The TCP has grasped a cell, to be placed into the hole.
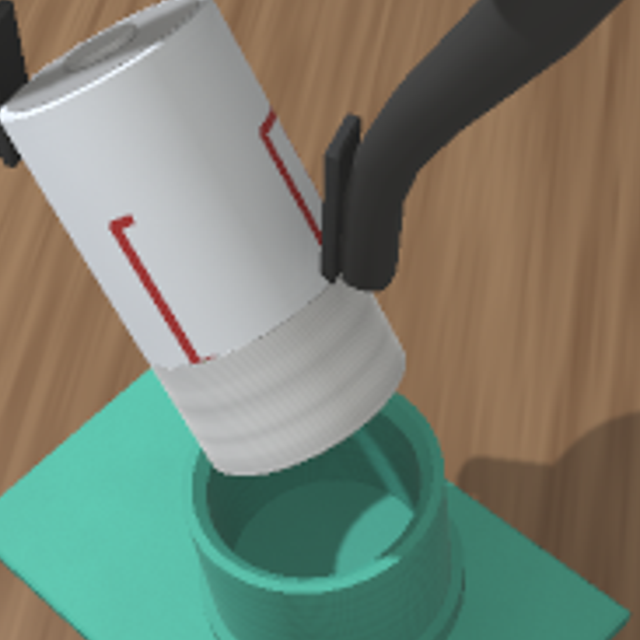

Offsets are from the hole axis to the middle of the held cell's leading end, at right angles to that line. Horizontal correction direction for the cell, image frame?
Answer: left

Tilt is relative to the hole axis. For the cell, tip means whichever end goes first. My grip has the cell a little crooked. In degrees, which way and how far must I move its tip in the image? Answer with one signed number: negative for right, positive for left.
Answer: 17°

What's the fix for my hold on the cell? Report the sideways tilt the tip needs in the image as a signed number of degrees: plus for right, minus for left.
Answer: -17°

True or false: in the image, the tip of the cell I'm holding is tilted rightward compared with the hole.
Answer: True

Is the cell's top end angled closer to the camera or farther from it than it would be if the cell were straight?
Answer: It's angled farther from the camera.

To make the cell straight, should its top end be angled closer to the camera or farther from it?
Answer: It should be angled closer to the camera.

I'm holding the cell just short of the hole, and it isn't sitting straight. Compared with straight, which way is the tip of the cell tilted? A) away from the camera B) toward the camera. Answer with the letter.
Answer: B

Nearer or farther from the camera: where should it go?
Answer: nearer

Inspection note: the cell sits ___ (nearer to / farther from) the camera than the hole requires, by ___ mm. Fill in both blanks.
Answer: Farther from, 2.2 mm

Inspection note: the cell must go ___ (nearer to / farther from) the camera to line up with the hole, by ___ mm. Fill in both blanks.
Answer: Nearer to, 2.2 mm
